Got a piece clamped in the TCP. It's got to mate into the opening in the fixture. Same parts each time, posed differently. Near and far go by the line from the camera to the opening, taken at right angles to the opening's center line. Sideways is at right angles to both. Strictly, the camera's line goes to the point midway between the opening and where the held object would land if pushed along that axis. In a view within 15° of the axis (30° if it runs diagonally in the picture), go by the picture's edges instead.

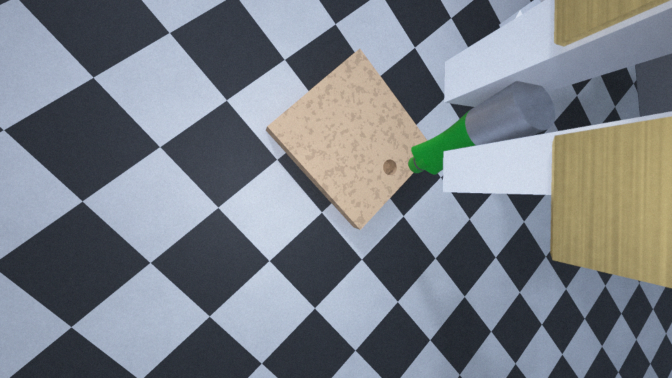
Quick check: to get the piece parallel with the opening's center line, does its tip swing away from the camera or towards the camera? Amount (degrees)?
away, 2 degrees
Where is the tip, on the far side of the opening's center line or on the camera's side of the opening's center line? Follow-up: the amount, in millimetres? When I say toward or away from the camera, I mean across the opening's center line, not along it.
camera's side, 1 mm
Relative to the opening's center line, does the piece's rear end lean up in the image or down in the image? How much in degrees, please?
up, 14 degrees
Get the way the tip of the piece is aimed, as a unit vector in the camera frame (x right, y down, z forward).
[-0.33, 0.23, 0.92]
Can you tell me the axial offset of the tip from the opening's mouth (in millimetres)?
20 mm

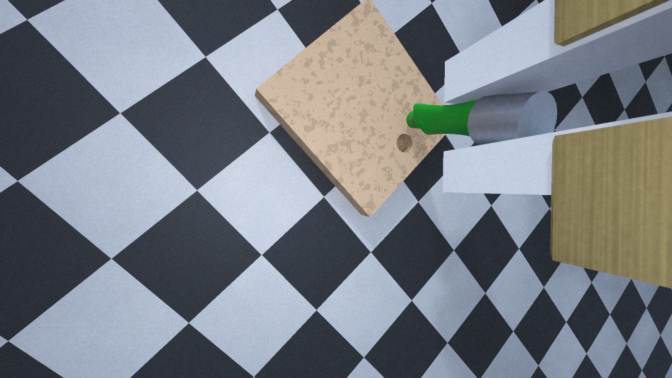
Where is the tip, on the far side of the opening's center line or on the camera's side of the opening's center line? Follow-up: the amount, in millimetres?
far side, 5 mm
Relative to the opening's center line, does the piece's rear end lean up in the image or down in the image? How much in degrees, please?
down, 13 degrees
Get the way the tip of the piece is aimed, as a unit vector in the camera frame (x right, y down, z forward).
[-0.37, -0.24, 0.90]
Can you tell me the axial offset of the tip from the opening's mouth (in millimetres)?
1 mm

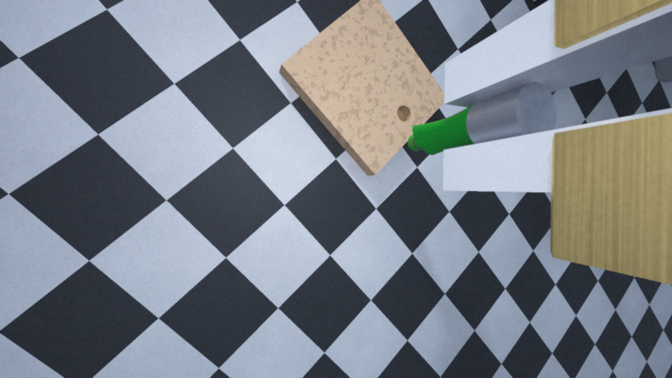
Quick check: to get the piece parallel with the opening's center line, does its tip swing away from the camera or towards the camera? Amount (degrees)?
0 degrees
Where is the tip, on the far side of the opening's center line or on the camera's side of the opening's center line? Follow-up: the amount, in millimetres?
camera's side, 11 mm
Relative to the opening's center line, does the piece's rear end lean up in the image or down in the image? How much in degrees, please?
0 degrees
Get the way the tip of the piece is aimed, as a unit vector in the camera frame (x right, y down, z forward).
[-0.33, -0.01, 0.94]
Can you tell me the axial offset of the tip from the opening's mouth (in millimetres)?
16 mm

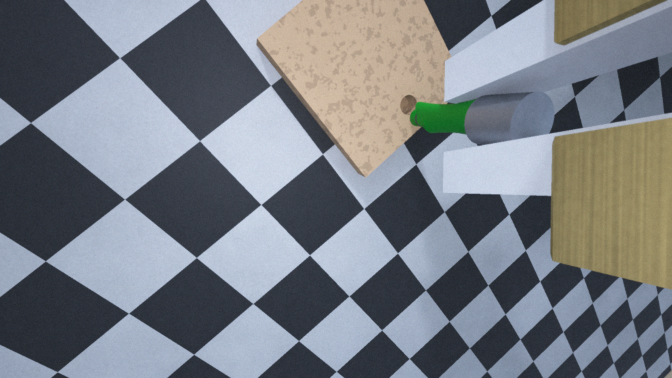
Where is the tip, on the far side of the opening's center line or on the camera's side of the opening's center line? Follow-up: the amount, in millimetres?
far side, 3 mm
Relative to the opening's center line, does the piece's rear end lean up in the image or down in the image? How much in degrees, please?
down, 1 degree
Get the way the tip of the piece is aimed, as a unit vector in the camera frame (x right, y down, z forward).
[-0.31, -0.27, 0.91]
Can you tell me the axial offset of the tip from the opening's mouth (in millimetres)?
0 mm
